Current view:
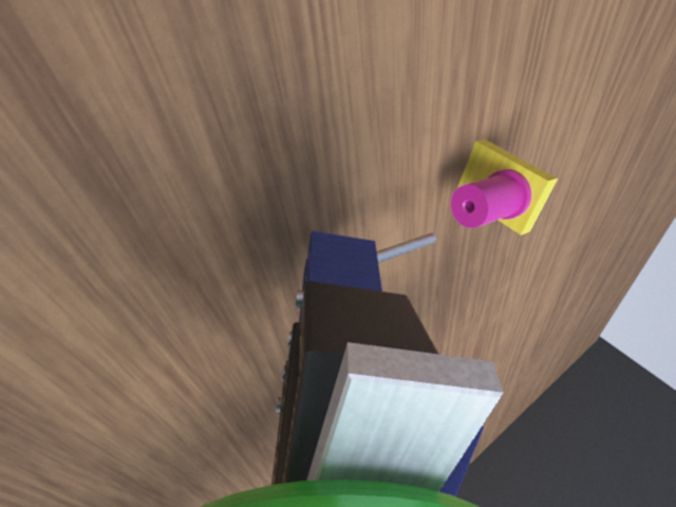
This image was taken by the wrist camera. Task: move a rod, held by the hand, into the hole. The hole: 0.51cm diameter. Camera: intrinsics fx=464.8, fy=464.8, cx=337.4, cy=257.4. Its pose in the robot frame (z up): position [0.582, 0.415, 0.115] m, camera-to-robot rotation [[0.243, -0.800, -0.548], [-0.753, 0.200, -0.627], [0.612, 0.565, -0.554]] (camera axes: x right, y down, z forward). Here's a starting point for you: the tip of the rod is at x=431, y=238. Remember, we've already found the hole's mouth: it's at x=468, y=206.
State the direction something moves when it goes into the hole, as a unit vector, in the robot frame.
[0.07, -1.00, 0.00]

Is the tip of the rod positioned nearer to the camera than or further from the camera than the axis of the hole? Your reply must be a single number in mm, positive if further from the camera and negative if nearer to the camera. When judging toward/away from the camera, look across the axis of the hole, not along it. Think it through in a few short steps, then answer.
Tip at x=431, y=238, hole at x=468, y=206
Gap along the axis ≈ 18.4 mm
Pushed straight in, it lands at x=458, y=228
Its miss has a component of 16.6 px further from the camera
Scale that way ≈ 1.87 px/mm
Offset = 16.6 / 1.87 = 8.9 mm
Final answer: 8.9

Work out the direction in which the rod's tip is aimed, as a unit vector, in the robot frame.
[0.07, -1.00, 0.01]

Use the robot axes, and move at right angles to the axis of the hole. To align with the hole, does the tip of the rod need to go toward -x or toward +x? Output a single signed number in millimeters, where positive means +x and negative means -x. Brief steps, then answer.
Move toward the bottom of the picture ≈ -7.6 mm, along [-0.68, -0.05, 0.74]
Move further from the camera ≈ -8.9 mm, along [-0.73, -0.05, -0.68]
x: -7.6 × -0.68 + -8.9 × -0.73 = 11.7 mm
Final answer: 11.7

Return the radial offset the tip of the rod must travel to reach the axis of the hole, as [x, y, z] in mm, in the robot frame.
[11.6, 0.9, 0.4]

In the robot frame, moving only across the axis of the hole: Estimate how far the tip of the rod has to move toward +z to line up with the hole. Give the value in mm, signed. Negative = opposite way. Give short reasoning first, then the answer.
Move toward the bottom of the picture ≈ -7.6 mm, along [-0.68, -0.05, 0.74]
Move further from the camera ≈ -8.9 mm, along [-0.73, -0.05, -0.68]
z: -7.6 × 0.74 + -8.9 × -0.68 = 0.4 mm
Final answer: 0.4
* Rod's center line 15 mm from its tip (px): x=407, y=246
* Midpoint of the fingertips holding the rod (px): x=338, y=258
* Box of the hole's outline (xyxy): [463, 200, 473, 212]
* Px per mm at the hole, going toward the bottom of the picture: 2.3
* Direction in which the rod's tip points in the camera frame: [0.77, -0.25, 0.58]
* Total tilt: 0 deg
